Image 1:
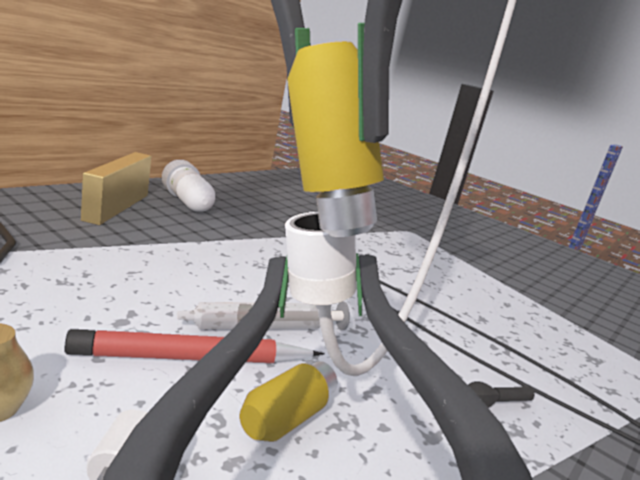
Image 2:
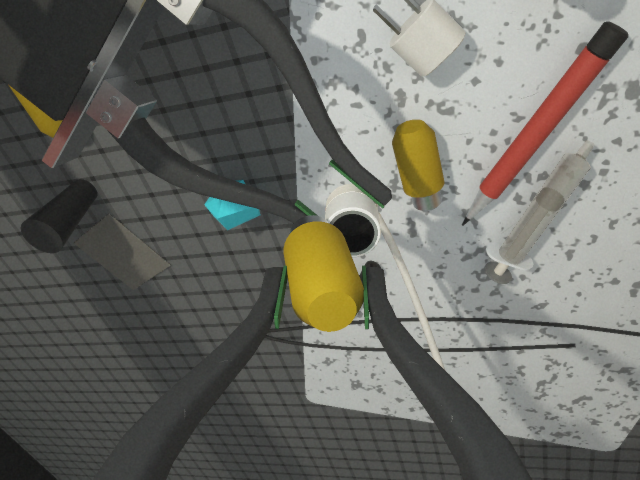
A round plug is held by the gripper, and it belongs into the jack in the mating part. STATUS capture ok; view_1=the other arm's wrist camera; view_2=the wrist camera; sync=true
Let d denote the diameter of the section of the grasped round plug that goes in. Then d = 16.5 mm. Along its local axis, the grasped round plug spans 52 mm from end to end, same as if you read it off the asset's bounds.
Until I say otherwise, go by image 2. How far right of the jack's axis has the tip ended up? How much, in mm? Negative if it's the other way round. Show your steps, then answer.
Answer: Tip at (310, 231), jack at (352, 233)
Gap along the axis ≈ 1.2 mm
Pushed straight in, it lands at (310, 230)
Its miss has a component of 42.1 px left
Scale that way ≈ 2.57 px/mm
Offset = 42.1 / 2.57 = 16.4 mm
Final answer: -16.4
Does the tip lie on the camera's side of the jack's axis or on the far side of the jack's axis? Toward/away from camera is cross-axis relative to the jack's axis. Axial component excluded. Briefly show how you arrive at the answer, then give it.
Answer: Image 2: tip at (310, 231), jack at (352, 233)
Image 1: tip at (349, 232), jack at (320, 221)
Let g be the gap along the axis, d the offset away from image 2's camera, and s the offset to the right in image 2
s ≈ -16.4 mm
In image 2 it looks -1.3 mm out along the axis: 0.47 g + 0.88 d + 0.08 s = -1.3
In image 1 it looks -3.4 mm out along the axis: 0.95 g + 0.18 d + 0.27 s = -3.4
Solving: g = 1.2 mm, d = -0.6 mm
Final answer: camera's side
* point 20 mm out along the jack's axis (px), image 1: (317, 159)
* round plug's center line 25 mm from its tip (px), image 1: (338, 145)
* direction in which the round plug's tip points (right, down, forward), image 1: [0.14, 0.97, 0.19]
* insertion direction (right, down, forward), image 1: [0.04, 0.94, 0.35]
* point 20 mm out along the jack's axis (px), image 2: (353, 260)
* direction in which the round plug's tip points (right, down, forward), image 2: [-0.14, -0.48, 0.87]
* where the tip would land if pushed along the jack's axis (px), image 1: (349, 236)
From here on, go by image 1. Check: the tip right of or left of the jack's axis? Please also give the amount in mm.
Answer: 8.8 mm right
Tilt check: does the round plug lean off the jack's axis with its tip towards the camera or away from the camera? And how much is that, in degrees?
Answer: 9° towards
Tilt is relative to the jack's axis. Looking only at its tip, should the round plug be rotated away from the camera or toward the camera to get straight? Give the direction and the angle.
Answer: Away from the camera, 9°
